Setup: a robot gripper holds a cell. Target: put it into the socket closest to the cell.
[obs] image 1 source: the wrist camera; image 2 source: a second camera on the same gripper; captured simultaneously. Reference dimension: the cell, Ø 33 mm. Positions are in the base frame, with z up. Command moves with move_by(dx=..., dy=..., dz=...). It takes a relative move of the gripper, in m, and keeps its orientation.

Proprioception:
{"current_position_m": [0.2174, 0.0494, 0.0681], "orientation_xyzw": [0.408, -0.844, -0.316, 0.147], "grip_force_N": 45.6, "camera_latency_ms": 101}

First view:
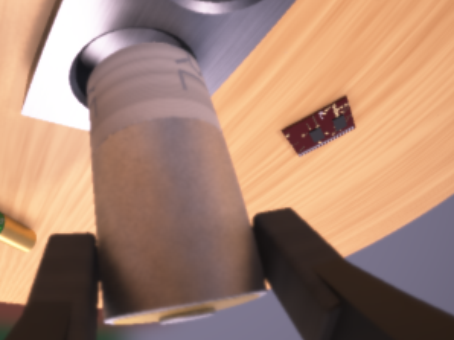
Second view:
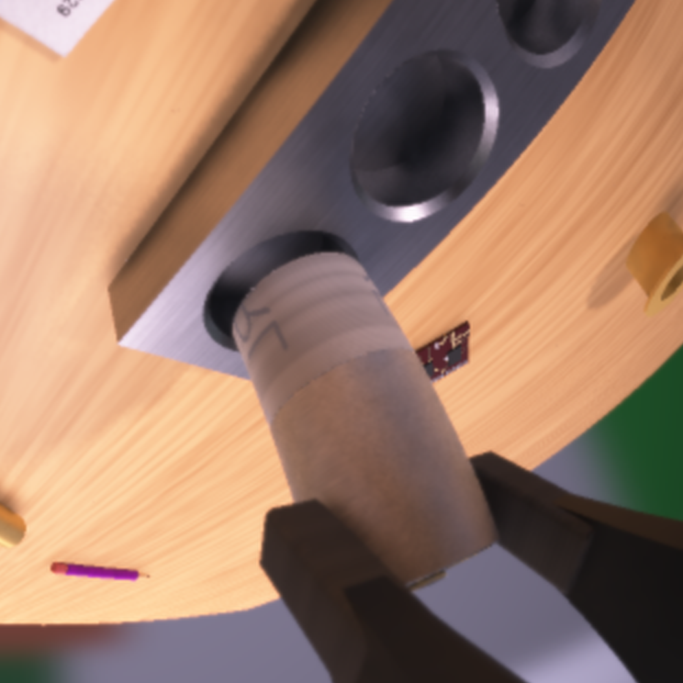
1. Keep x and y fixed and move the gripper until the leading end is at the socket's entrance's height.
move_by(dx=0.0000, dy=0.0000, dz=-0.0032)

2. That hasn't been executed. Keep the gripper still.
move_by(dx=0.0000, dy=0.0000, dz=0.0000)
